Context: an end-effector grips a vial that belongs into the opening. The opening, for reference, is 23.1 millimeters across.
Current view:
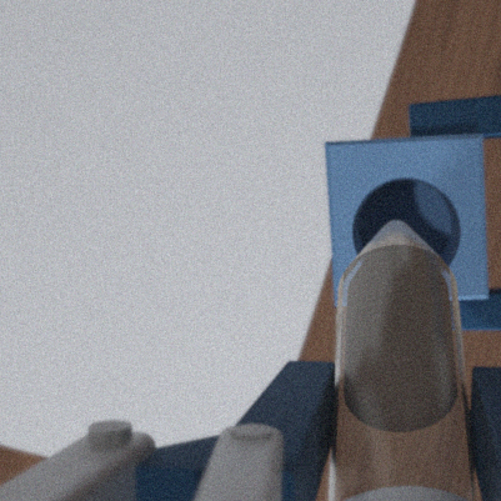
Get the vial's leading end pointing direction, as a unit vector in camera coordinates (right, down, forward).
[-0.03, -0.68, 0.73]
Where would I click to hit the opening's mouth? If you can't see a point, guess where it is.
(406, 232)
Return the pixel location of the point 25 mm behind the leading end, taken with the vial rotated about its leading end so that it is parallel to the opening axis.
(396, 237)
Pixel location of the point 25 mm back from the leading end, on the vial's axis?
(398, 311)
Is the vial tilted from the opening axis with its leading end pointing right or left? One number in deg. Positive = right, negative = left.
-1
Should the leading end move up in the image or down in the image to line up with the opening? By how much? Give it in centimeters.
0.06 cm down
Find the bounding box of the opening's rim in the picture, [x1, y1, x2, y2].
[352, 177, 460, 286]
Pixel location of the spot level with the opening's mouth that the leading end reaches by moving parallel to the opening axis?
(396, 229)
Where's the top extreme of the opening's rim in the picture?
(406, 177)
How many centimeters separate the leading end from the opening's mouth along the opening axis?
Unclear when looking along the axis: probably 0.70 to 2.80 cm. A look from the side would help.
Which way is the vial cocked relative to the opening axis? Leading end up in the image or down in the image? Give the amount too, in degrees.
33° up
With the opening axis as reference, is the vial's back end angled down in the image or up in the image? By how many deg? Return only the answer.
33° down
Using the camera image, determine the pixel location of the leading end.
(396, 231)
